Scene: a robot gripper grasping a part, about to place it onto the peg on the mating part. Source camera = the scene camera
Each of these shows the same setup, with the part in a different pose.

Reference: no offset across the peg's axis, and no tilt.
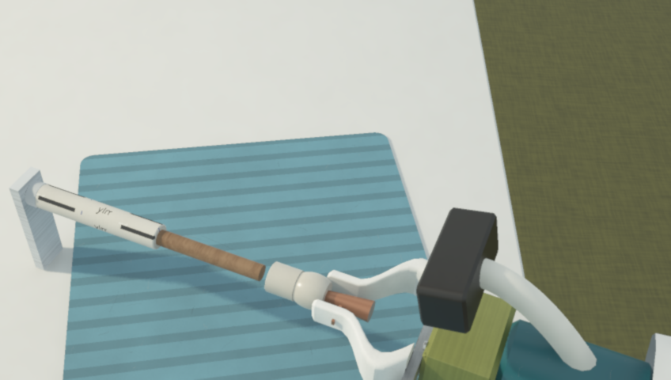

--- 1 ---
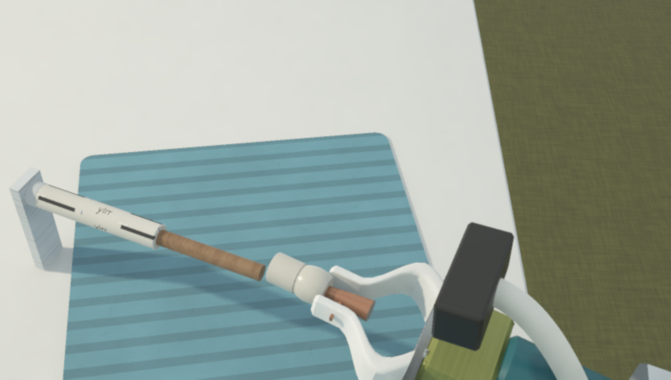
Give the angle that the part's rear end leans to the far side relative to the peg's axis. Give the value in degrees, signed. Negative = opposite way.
0
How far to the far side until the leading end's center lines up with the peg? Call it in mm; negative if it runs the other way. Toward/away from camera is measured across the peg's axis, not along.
3.7
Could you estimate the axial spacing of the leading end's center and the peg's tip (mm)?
6.2

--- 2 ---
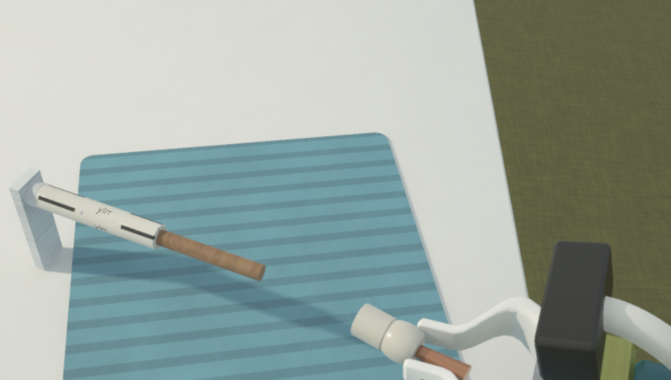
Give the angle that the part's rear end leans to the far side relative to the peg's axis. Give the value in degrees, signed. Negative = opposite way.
-5
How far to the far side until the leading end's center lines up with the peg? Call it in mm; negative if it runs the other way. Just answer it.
28.7
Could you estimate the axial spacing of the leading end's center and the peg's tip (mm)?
65.1

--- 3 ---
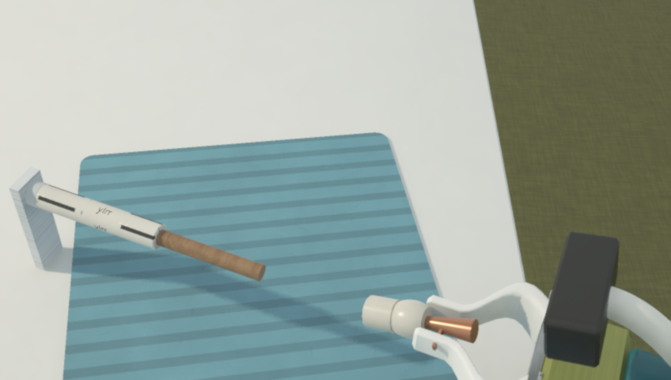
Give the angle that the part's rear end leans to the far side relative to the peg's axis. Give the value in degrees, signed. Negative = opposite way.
-17
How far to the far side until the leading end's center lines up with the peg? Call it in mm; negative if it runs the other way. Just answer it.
-0.1
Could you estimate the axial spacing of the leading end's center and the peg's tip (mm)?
64.0
